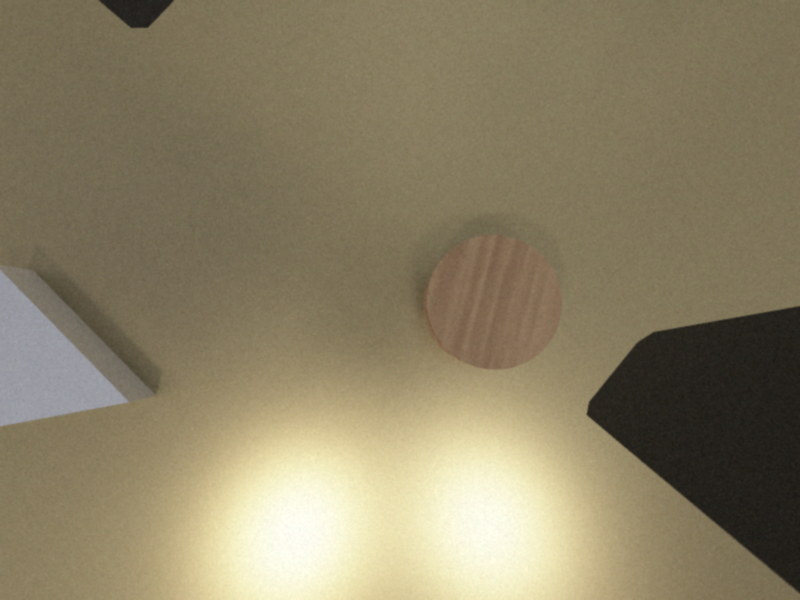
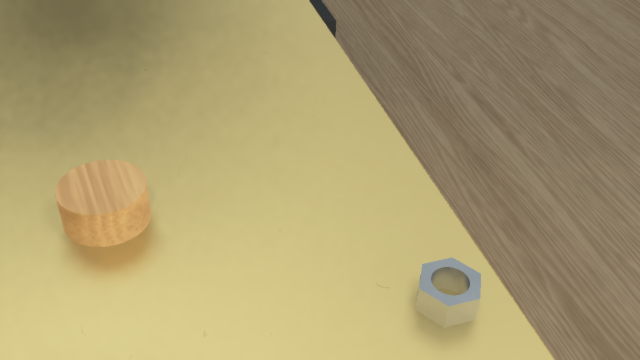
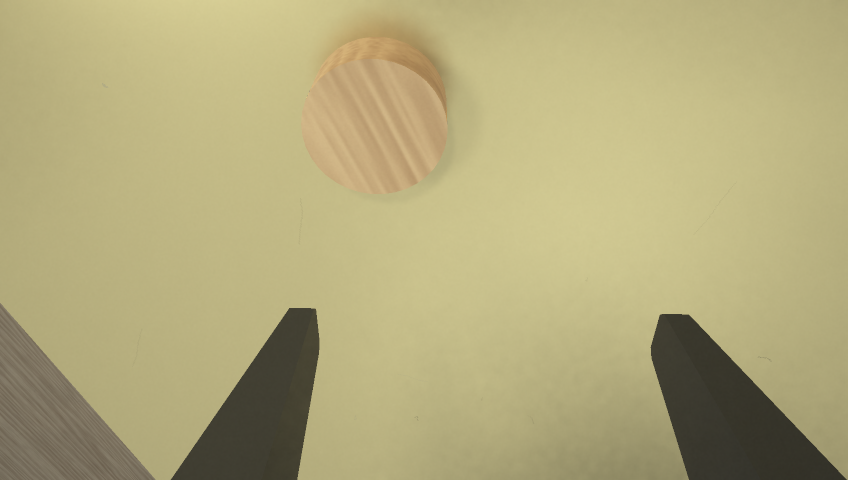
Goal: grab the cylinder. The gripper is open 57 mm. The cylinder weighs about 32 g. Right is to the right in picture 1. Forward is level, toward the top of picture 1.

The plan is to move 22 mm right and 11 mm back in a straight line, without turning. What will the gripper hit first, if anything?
Nothing
